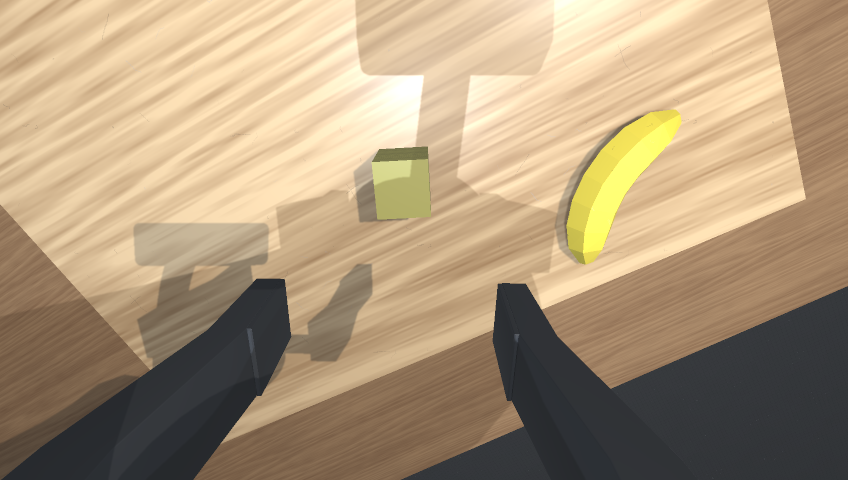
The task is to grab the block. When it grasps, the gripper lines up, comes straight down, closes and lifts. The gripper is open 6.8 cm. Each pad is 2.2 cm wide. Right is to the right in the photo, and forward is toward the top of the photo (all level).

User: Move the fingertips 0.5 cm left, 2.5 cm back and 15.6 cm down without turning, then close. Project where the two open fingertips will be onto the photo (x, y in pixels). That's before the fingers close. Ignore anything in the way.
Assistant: [353, 221] and [452, 223]

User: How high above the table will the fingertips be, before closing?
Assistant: 2.3 cm

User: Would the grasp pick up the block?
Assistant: No.

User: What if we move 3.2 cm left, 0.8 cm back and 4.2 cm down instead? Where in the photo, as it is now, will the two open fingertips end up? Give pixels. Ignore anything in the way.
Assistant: [246, 274] and [405, 277]

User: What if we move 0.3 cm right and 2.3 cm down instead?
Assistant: [314, 277] and [493, 280]
